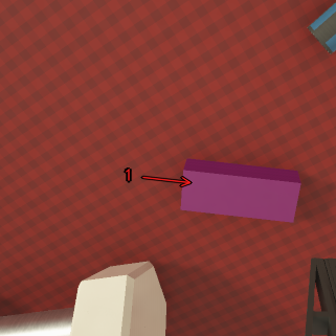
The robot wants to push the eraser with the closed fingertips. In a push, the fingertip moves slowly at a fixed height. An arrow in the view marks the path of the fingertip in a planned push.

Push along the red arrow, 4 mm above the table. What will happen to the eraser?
It slides along with almost no turn.
